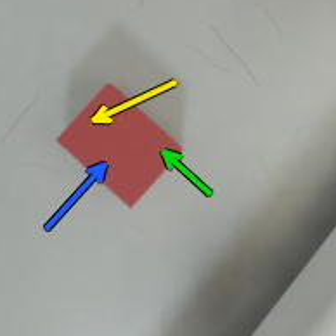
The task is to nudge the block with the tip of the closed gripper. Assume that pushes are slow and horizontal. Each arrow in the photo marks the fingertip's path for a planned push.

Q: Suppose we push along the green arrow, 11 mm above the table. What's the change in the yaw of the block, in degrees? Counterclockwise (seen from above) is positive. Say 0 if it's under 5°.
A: 8
